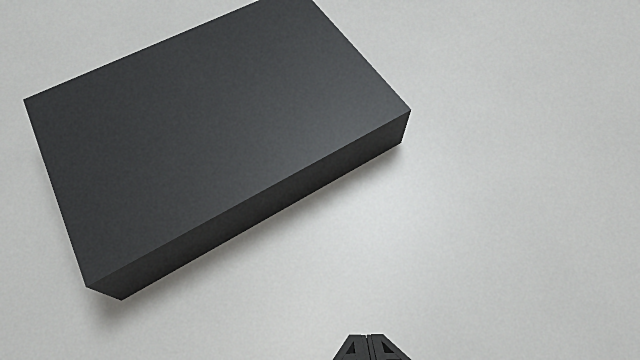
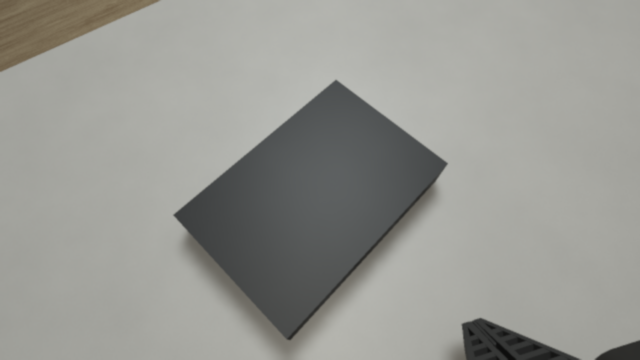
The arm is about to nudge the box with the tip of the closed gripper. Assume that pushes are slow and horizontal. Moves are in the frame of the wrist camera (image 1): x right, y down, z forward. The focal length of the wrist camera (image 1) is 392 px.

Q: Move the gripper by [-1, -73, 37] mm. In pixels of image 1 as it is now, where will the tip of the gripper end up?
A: [350, 105]

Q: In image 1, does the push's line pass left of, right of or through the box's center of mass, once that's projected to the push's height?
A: Right of it

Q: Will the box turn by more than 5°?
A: Yes
